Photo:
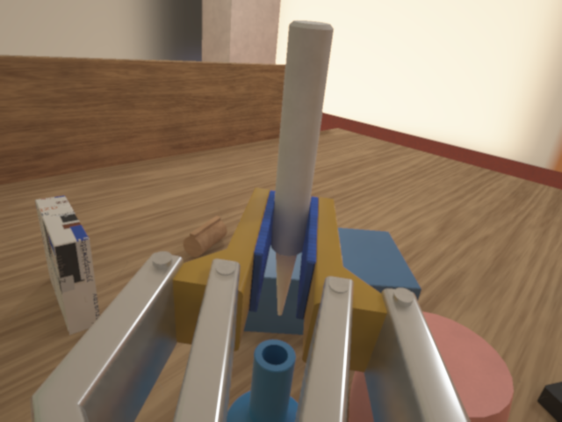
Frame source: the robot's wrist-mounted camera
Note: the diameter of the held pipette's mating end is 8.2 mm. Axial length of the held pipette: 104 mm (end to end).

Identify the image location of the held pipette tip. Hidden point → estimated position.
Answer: (279, 313)
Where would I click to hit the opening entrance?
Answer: (275, 354)
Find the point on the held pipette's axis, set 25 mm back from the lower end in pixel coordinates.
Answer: (285, 264)
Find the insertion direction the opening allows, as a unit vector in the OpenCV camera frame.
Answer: [-0.10, 0.91, 0.41]
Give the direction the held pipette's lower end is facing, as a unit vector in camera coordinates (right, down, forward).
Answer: [-0.08, 0.86, 0.51]
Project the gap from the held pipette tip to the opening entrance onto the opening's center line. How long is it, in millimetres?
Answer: 18.1 mm
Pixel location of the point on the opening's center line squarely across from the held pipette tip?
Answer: (279, 319)
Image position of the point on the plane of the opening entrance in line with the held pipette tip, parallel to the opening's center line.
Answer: (275, 348)
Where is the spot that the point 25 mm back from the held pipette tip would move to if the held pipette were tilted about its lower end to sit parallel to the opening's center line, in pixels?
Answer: (286, 260)
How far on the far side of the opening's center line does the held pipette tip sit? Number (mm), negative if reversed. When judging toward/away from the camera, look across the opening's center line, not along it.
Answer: 3.4
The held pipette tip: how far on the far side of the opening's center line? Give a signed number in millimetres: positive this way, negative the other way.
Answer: 3.4
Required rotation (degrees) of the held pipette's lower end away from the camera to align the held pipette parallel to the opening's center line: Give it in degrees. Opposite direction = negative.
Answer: -6.4
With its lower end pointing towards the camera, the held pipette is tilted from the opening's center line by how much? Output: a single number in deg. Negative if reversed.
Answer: -6.4
